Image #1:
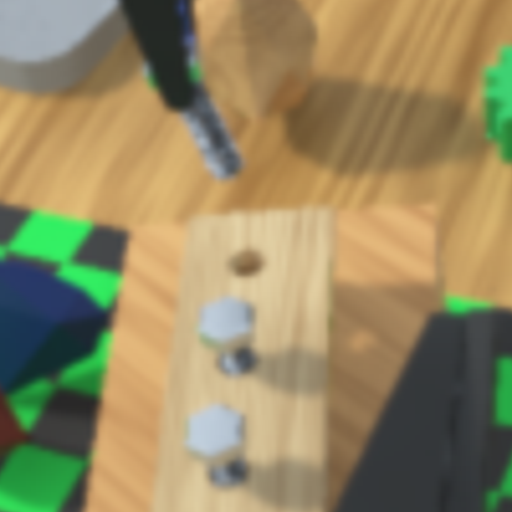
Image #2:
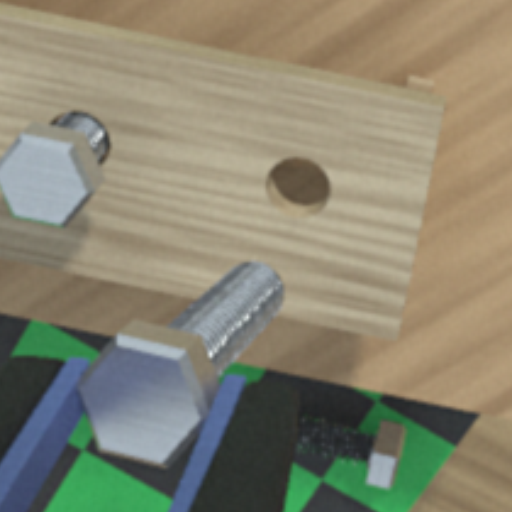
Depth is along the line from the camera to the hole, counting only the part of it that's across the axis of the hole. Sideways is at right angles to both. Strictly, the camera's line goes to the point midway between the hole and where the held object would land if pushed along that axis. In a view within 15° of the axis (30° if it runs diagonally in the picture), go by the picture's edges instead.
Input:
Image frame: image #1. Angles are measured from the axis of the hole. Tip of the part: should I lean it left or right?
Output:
Left.
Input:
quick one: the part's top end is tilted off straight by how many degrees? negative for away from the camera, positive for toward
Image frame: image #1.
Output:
+4°
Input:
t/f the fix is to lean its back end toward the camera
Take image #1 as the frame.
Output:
false
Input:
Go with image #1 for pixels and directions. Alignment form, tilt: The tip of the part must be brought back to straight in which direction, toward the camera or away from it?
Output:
The tip must be brought back 4° toward the camera.
